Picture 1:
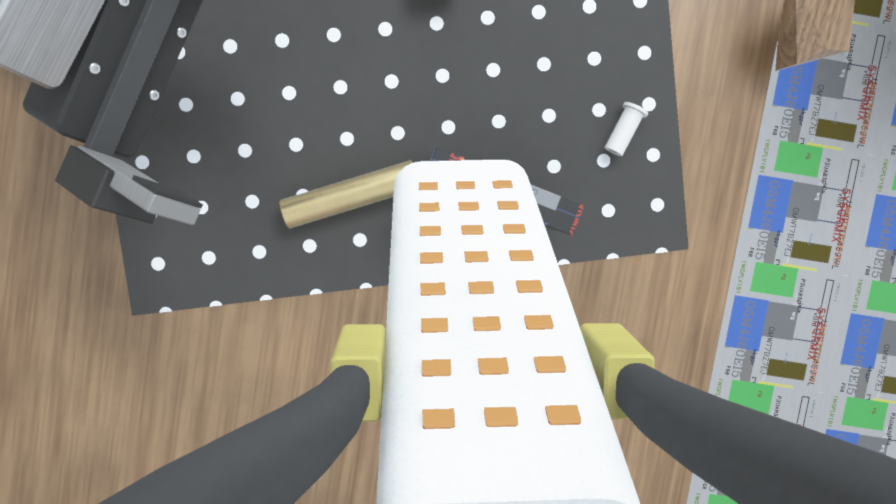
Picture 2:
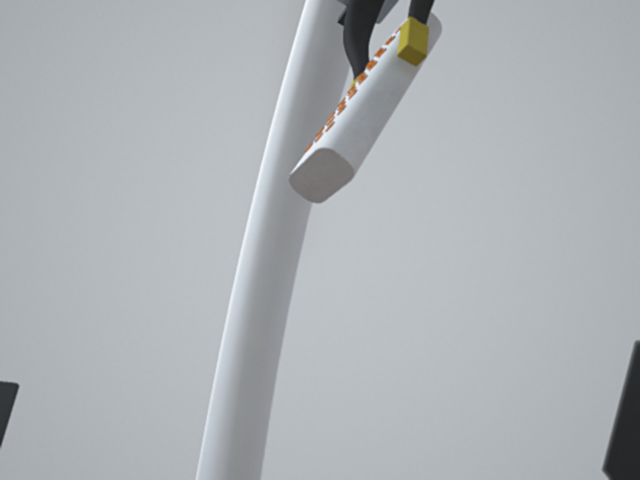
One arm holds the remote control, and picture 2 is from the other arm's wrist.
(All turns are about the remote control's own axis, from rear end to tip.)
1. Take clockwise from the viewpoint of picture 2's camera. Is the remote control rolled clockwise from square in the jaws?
Yes

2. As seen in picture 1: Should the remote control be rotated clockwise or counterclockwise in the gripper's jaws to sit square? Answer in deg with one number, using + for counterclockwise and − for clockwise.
-2

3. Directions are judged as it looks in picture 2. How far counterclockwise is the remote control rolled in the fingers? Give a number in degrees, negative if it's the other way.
-2
